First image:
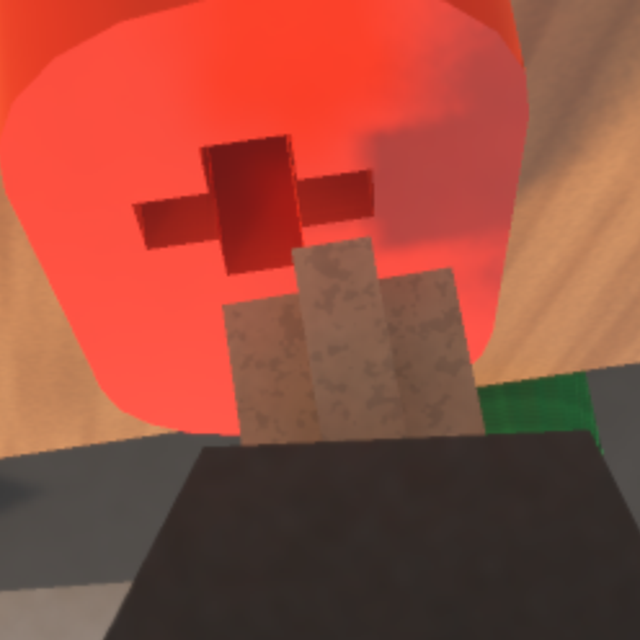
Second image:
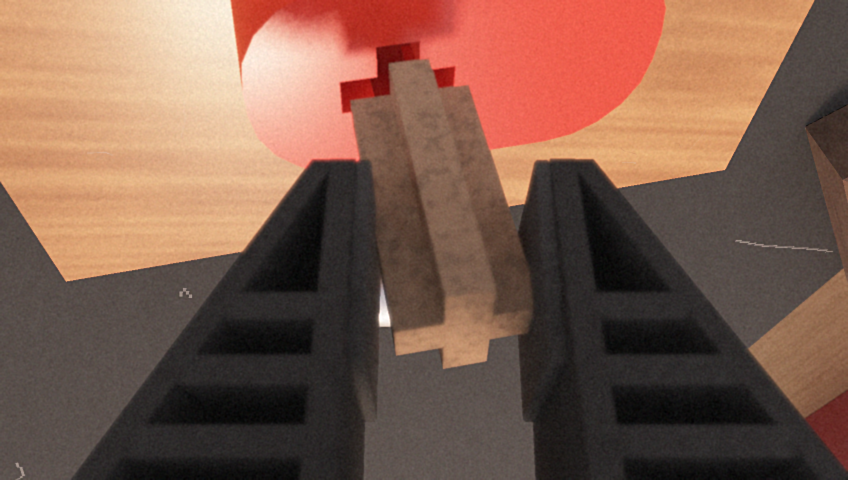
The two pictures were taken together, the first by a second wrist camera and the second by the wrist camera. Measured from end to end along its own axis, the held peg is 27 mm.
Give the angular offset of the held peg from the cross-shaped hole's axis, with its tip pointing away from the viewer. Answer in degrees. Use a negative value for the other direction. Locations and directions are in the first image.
2
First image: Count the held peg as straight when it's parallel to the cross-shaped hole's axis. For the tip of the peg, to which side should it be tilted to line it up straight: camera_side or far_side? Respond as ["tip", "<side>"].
["tip", "camera_side"]
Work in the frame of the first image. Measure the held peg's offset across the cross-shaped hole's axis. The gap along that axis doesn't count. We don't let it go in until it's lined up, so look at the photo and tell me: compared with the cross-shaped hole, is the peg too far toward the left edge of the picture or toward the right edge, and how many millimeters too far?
Toward the right edge, 3.7 mm
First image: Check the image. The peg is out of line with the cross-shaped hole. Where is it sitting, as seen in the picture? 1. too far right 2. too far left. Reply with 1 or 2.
1
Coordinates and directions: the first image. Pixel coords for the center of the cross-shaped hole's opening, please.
(256, 210)
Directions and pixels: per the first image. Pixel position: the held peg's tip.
(339, 305)
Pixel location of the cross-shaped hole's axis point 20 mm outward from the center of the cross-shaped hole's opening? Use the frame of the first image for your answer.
(307, 547)
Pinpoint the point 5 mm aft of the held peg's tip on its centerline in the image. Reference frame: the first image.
(353, 386)
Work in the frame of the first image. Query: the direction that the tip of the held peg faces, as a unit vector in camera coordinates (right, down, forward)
[-0.15, -0.94, 0.29]
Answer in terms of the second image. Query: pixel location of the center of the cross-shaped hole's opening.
(398, 90)
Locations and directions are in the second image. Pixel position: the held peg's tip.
(410, 106)
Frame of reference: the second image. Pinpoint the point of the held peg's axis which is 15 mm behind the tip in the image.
(438, 217)
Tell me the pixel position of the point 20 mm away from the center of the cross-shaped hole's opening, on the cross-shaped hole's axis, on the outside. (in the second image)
(439, 227)
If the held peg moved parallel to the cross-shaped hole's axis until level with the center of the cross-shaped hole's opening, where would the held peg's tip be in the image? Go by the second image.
(397, 65)
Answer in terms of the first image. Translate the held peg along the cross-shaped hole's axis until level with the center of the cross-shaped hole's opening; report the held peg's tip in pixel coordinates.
(322, 200)
